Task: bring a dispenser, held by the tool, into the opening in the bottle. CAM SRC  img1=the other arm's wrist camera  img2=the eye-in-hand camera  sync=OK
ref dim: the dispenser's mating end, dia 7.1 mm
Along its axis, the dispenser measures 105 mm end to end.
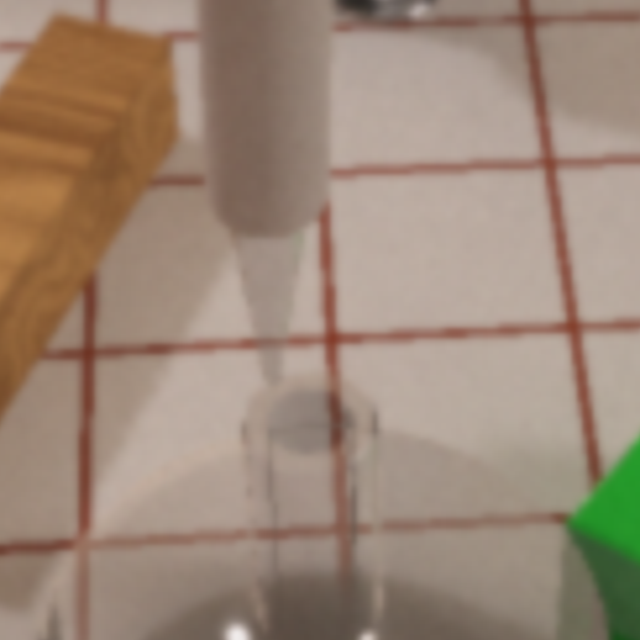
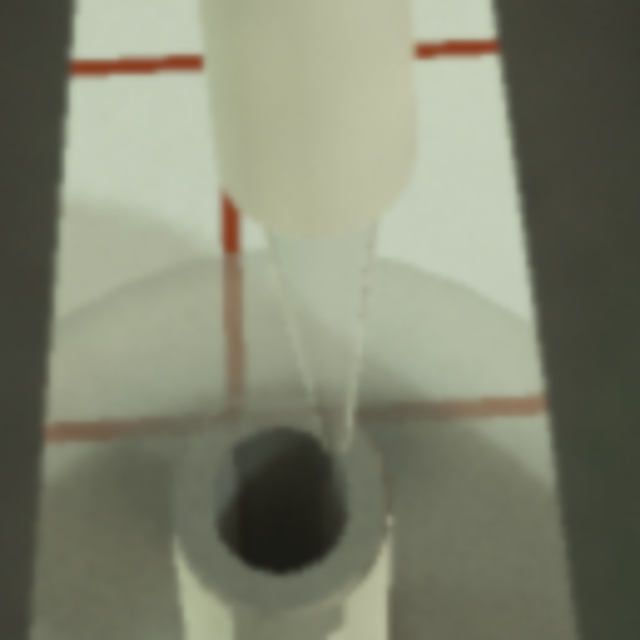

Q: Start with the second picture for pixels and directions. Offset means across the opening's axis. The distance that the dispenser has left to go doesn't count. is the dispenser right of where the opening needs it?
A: yes

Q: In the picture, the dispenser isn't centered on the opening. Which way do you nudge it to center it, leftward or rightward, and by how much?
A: Leftward, 3.2 mm

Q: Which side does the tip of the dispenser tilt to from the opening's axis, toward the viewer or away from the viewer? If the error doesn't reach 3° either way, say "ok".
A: toward

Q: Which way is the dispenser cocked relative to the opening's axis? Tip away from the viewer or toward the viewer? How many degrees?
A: toward, 9°

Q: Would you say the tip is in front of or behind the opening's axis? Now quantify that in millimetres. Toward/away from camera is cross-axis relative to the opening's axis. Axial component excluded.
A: behind, 0.7 mm

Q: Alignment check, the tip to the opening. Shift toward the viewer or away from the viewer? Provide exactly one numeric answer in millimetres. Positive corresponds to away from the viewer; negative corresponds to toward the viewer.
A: -0.7

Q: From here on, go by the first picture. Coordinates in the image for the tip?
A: [271, 380]

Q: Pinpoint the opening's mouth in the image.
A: [309, 420]

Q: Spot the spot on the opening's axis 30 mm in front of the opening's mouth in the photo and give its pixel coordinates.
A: [297, 182]

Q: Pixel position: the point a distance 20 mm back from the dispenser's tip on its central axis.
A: [268, 247]

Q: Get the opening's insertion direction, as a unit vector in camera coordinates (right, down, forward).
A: [-0.04, 0.61, 0.79]

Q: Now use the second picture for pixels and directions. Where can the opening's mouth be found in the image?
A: [280, 499]

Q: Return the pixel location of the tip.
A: [336, 442]

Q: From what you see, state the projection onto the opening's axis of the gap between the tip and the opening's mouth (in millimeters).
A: 6.5 mm

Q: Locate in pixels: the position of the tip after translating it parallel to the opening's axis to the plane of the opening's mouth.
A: [336, 484]

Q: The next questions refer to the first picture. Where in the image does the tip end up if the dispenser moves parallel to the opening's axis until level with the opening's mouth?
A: [275, 427]

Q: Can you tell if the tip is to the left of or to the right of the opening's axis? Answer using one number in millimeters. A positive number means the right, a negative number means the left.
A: -3.3
